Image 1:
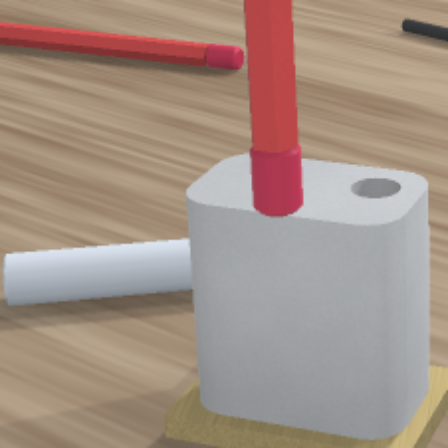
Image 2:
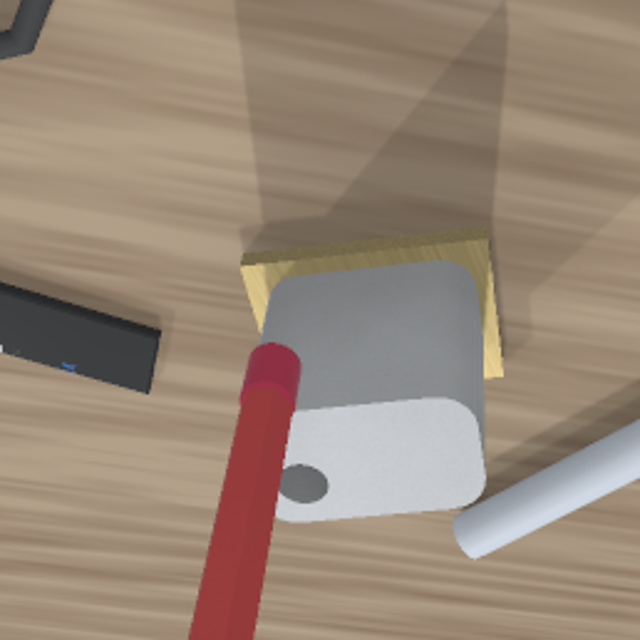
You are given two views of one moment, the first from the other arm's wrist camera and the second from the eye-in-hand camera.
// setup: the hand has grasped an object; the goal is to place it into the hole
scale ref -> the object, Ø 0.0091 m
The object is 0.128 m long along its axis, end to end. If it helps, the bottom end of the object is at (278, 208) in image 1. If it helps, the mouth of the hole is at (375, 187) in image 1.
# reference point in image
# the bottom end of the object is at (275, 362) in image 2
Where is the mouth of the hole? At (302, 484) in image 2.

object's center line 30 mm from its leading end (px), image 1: (270, 52)
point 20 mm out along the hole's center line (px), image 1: (374, 97)
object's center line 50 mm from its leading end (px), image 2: (234, 570)
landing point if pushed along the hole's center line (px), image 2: (282, 327)
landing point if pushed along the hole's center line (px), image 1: (280, 259)
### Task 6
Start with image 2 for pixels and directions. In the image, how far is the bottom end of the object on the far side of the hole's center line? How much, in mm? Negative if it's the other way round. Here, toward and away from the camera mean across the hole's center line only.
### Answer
-35.6
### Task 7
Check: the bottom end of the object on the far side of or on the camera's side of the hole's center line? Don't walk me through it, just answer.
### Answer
camera's side
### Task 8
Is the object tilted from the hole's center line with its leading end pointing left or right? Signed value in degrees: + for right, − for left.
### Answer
0
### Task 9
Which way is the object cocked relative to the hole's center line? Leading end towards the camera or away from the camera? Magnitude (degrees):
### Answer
away, 1 deg
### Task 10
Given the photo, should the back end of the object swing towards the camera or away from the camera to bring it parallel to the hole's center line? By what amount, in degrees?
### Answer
away, 1 deg
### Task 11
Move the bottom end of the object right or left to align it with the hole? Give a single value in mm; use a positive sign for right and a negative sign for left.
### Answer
8.6
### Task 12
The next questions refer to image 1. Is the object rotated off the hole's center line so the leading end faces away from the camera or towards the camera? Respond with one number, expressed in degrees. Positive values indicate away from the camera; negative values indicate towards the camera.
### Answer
0
